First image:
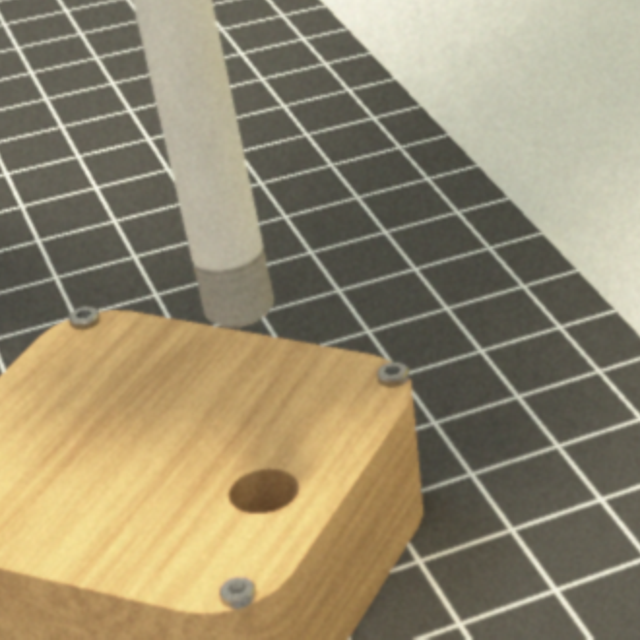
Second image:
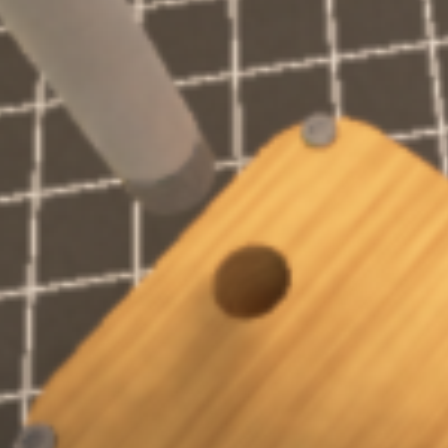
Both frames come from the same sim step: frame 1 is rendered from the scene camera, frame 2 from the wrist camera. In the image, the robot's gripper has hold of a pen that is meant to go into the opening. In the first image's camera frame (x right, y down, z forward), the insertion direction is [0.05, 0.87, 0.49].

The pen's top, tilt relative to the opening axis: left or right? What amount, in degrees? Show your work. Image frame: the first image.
Lower end at (240, 311)
30 mm back along its center line: (202, 137)
If it were straight, that would be at (215, 138)
The difference has a component of 13.2 px left
At about 6.98 px/mm, that's 13.2 / 6.98 = 1.9 mm
Its top leans asin(1.9 / 30) = 4° that way, so its lower end points right
So: left, 4°
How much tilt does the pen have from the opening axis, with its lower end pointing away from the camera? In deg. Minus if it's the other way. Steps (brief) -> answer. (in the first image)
If it were straight, the pen would be seen about 57° from end-on
It's seen about 59° from end-on
Its top leans 59 - 57 = 2° away from the camera, so its lower end points toward the camera
So: -2
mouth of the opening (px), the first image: (263, 491)
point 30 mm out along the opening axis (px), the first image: (241, 337)
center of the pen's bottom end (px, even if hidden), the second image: (173, 176)
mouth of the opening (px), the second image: (251, 281)
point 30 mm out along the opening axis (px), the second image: (188, 193)
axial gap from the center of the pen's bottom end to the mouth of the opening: 34.8 mm
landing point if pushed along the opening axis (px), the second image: (249, 280)
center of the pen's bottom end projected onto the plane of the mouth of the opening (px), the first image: (266, 491)
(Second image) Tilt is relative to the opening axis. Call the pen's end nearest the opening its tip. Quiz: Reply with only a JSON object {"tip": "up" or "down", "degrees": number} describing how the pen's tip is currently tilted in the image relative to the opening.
{"tip": "up", "degrees": 2}
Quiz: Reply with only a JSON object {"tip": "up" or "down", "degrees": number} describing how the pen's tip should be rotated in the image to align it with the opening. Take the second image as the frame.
{"tip": "down", "degrees": 2}
